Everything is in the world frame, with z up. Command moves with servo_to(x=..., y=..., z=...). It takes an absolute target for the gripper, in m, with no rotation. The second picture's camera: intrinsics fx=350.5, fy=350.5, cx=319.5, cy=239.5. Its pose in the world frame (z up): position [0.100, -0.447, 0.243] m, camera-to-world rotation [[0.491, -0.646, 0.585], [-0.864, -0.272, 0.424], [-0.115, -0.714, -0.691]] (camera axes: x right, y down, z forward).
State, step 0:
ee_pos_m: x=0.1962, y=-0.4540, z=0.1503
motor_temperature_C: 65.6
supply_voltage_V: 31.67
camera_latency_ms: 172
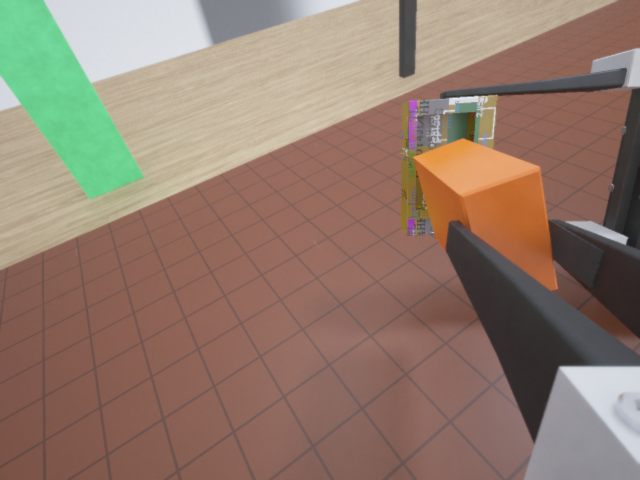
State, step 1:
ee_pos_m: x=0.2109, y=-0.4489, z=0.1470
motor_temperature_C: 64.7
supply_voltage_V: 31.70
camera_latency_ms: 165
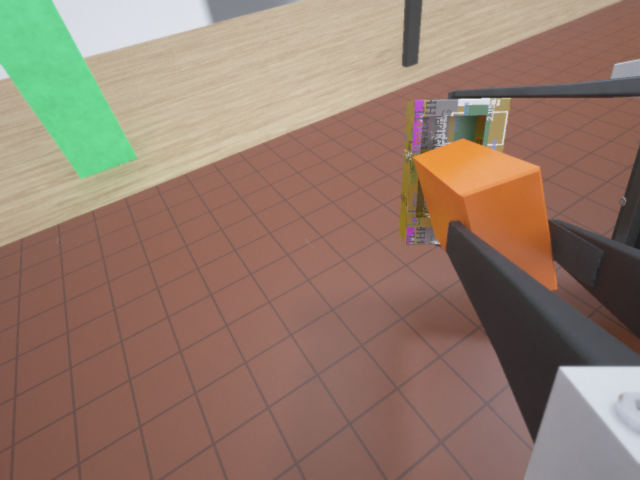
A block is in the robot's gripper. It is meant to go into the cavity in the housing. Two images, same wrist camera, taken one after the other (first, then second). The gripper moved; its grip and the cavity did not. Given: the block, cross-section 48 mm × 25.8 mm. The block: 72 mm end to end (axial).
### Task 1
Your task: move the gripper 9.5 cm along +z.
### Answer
servo_to(x=0.2109, y=-0.4489, z=0.2420)
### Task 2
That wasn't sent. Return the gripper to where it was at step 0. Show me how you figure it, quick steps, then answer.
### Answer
Now at x=0.2109, y=-0.4489, z=0.1470
Move by x=-0.0147, y=-0.0051, z=0.0033
x: 0.2109 - 0.0147 = 0.1962
y: -0.4489 - 0.0051 = -0.4540
z: 0.1470 + 0.0033 = 0.1503
=> servo_to(x=0.1962, y=-0.4540, z=0.1503)
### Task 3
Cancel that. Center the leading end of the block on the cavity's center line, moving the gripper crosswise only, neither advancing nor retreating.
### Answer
servo_to(x=0.2153, y=-0.4475, z=0.1569)
